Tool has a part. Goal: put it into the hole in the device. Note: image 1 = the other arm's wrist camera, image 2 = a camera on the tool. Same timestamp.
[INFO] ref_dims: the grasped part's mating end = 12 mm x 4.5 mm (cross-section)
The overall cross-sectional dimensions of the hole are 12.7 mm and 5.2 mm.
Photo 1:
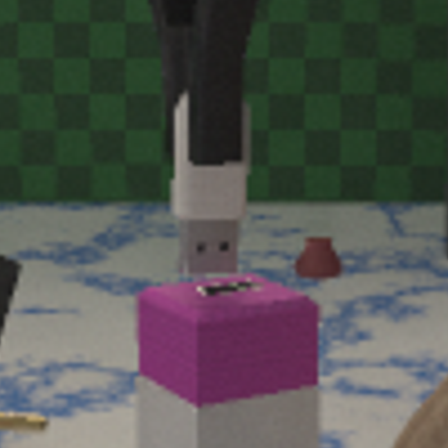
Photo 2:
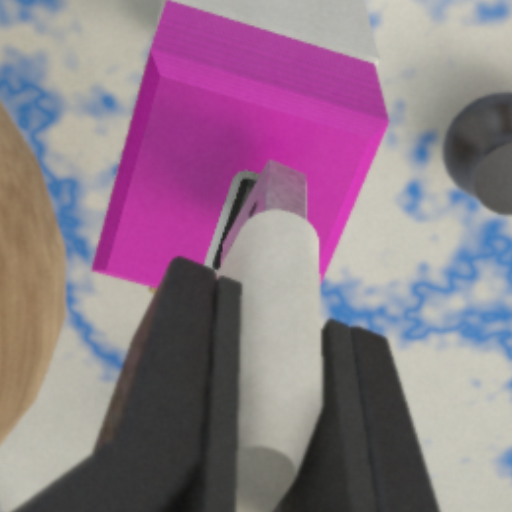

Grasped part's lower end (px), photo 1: (207, 271)
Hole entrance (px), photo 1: (229, 287)
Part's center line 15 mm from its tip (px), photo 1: (209, 201)
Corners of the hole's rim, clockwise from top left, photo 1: (197, 288), (249, 281), (262, 286), (209, 294)
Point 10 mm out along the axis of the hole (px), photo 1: (230, 241)
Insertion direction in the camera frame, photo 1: [-0.01, 0.97, 0.23]
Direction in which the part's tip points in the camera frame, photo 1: [-0.04, 0.97, 0.23]
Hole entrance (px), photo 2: (248, 229)
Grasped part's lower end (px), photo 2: (264, 209)
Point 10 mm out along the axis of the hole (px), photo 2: (245, 278)
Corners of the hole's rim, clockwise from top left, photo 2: (242, 176), (287, 189), (253, 280), (210, 268)
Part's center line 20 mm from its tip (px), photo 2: (255, 324)
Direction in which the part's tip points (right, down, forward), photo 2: [0.04, -0.53, 0.85]
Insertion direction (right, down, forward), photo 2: [0.02, -0.51, 0.86]
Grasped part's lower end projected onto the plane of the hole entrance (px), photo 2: (264, 192)
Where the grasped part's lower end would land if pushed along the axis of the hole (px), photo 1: (207, 290)
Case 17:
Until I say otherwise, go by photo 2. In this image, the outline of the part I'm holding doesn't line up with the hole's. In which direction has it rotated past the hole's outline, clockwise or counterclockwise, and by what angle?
Clockwise, 8°.
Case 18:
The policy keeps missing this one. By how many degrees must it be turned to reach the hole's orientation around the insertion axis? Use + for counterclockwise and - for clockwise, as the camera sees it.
8°
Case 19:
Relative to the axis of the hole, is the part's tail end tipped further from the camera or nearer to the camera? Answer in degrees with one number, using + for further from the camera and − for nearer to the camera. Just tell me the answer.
+1
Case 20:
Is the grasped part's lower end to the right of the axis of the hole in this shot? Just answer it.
Yes
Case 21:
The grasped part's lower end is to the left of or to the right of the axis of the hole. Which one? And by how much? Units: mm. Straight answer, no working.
Right, 1.7 mm
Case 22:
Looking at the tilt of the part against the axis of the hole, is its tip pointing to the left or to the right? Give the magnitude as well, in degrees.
Right, 1 deg
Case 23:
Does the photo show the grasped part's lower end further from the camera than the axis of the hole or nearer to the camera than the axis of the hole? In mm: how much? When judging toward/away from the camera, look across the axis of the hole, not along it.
Nearer, 5.0 mm
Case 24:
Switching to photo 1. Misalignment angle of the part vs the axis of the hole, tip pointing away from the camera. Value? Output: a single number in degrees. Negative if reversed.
0
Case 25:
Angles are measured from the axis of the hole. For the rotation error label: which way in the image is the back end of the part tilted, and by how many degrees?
Right, 2°
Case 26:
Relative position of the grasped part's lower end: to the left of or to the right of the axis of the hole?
Left
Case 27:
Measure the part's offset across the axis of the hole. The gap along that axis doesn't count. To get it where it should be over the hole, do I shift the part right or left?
right
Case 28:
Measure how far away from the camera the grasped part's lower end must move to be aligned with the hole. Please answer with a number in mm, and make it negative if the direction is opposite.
+2.3
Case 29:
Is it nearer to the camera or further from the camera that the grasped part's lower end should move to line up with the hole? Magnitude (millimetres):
Further, 2.3 mm
